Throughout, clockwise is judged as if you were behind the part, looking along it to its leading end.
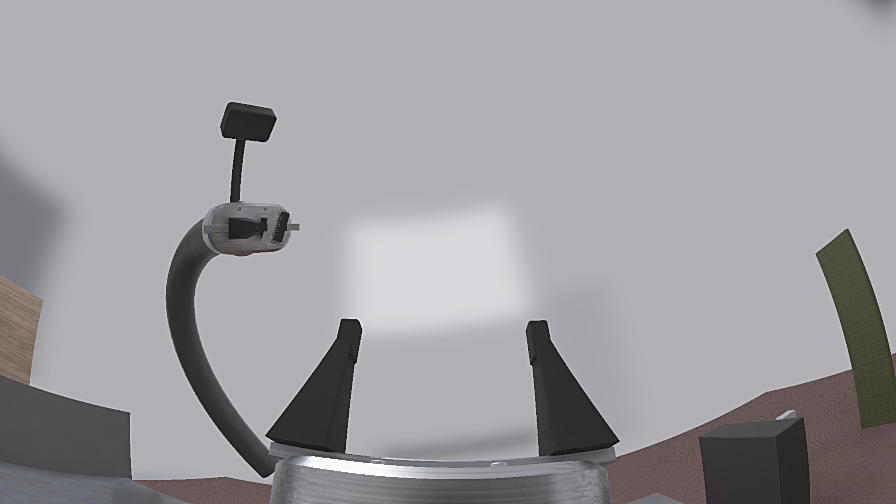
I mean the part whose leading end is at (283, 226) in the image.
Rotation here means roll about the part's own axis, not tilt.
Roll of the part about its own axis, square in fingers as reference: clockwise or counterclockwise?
counterclockwise

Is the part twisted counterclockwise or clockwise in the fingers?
counterclockwise
